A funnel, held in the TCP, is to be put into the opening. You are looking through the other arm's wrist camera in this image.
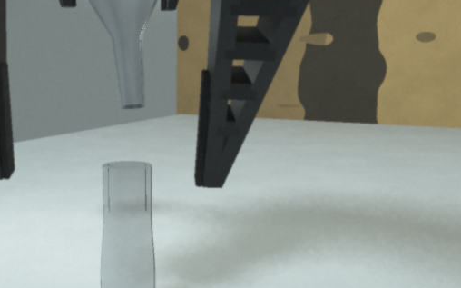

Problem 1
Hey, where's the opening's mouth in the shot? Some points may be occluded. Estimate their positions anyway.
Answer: [127, 165]
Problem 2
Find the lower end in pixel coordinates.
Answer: [132, 107]
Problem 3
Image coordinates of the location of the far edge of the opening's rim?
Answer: [127, 161]
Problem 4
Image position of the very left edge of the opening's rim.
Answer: [108, 165]
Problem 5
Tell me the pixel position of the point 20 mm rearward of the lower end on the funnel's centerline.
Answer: [128, 59]
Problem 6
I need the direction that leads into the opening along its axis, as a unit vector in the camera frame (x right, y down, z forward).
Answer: [0.00, 0.99, 0.15]
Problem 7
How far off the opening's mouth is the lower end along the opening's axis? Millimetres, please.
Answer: 24.5 mm
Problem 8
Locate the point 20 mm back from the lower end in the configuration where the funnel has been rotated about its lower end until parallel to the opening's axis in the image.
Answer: [132, 59]
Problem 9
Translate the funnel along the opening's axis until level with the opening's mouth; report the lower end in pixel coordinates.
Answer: [133, 164]
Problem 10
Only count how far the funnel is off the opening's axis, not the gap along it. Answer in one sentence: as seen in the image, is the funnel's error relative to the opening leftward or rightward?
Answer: Its error is rightward.
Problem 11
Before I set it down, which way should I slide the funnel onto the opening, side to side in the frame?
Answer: Left
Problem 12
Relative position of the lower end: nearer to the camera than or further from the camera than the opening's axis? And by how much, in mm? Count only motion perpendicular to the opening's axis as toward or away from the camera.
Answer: Hard to tell from this view: somewhere between 1.0 mm nearer and 9.0 mm further. I'd look again from closer, or from another side.
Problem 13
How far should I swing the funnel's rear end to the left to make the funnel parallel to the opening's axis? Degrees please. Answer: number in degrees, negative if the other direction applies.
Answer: -5
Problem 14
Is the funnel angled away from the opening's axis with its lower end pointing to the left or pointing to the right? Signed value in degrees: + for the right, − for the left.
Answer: 5
